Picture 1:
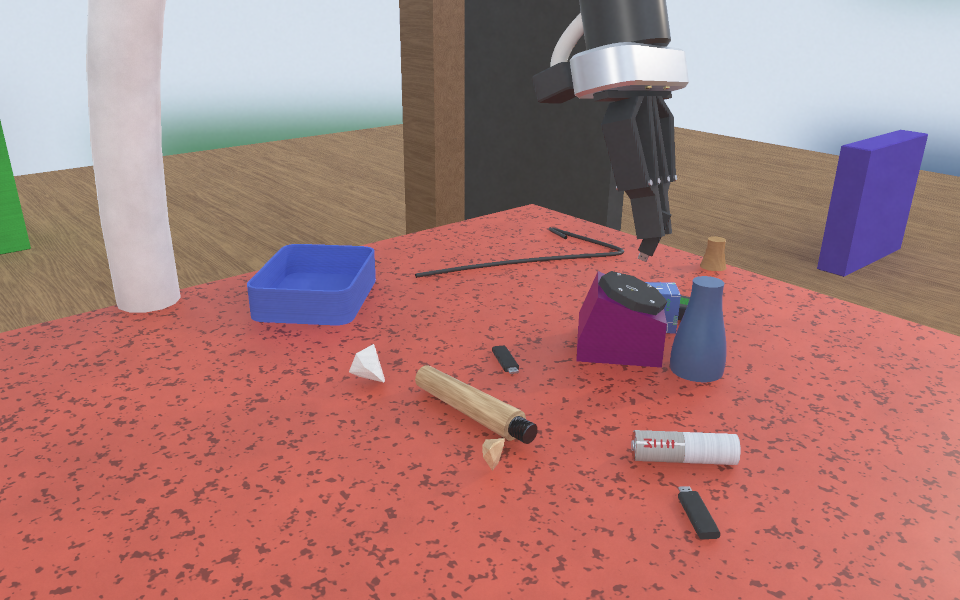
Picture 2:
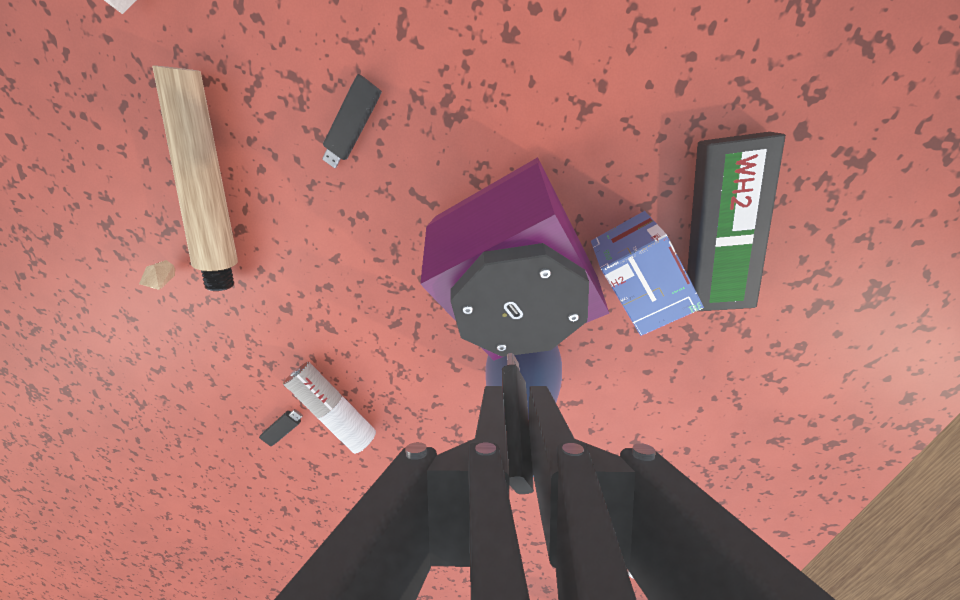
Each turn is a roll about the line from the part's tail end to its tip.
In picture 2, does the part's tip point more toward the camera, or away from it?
away
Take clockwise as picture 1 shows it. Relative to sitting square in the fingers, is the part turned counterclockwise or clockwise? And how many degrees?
counterclockwise, 21 deg
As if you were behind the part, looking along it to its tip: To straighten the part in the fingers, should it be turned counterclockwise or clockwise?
clockwise
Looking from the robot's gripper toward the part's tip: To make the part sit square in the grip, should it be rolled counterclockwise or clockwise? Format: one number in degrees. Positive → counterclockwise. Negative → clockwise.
-21
